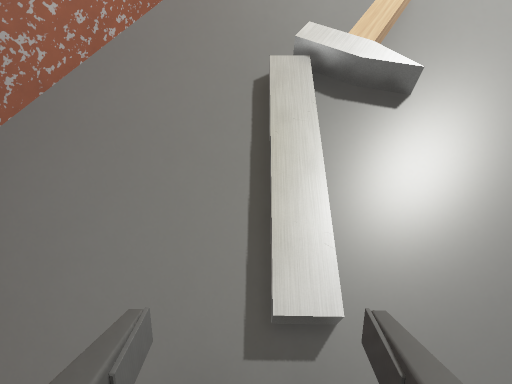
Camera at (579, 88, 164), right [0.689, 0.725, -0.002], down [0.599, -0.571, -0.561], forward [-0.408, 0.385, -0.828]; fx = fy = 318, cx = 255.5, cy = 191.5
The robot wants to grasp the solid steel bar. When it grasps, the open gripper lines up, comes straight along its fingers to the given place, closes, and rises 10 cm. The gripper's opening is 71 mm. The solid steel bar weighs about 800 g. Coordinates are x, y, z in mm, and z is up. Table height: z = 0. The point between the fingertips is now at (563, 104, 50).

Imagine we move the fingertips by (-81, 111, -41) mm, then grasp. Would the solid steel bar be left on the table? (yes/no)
no

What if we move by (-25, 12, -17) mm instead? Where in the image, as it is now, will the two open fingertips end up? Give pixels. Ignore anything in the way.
(154, 265) and (320, 266)

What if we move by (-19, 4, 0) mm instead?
(132, 276) and (326, 277)

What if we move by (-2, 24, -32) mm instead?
(214, 298) and (371, 299)

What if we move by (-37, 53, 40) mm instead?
(192, 102) and (399, 102)

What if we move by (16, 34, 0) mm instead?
(258, 289) and (457, 290)

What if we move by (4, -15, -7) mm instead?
(125, 372) and (339, 373)
